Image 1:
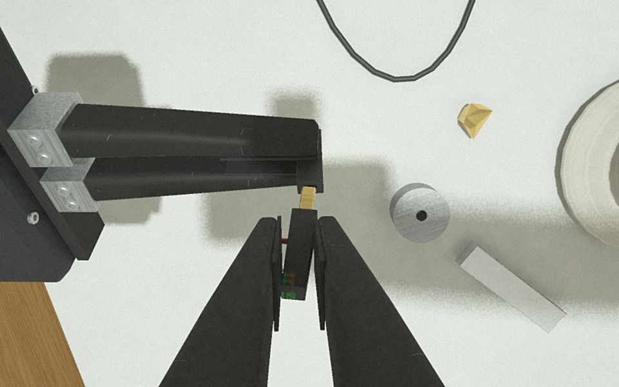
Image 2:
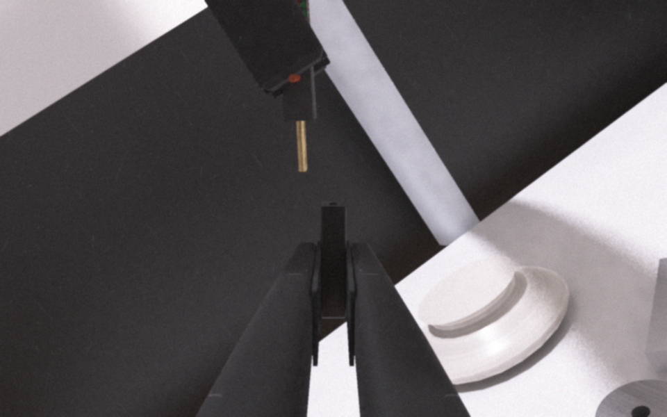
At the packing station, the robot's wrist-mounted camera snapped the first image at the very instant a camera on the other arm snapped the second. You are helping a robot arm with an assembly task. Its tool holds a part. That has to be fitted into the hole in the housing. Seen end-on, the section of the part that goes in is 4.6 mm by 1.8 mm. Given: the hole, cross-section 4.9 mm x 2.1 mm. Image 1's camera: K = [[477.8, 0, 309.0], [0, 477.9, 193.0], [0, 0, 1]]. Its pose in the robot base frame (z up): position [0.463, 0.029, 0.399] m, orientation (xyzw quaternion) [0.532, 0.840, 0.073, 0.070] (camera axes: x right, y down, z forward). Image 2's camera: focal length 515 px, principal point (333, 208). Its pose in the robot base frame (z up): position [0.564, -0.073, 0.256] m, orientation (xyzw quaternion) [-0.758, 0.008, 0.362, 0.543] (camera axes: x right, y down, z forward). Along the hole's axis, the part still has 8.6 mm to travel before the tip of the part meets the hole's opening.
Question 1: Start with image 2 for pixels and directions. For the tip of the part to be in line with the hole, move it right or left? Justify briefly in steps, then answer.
Tip at (303, 170), hole at (333, 203)
Gap along the axis ≈ 8.6 mm
Pushed straight in, it lands at (303, 203)
Its miss has a component of 30.1 px left
Scale that way ≈ 3.93 px/mm
Offset = 30.1 / 3.93 = 7.7 mm
Answer: Right

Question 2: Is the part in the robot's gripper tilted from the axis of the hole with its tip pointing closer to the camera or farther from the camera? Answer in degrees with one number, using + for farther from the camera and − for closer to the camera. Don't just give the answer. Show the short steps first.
If it were straight, the part would be seen about 85° from end-on
It's seen about 79° from end-on
Its rear end leans 85 - 79 = 6° closer to the camera, so its tip points farther from the camera
Answer: 6
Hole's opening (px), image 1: (310, 187)
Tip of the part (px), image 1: (309, 188)
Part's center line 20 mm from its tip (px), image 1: (301, 235)
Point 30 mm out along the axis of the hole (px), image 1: (311, 256)
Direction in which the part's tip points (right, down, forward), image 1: [0.10, -0.69, 0.72]
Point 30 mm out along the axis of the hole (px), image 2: (333, 82)
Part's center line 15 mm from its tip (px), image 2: (300, 109)
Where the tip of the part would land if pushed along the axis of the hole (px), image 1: (308, 170)

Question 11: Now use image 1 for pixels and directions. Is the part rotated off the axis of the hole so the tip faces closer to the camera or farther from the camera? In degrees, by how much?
2° farther

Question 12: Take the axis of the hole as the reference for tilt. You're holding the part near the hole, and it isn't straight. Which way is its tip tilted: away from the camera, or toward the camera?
away
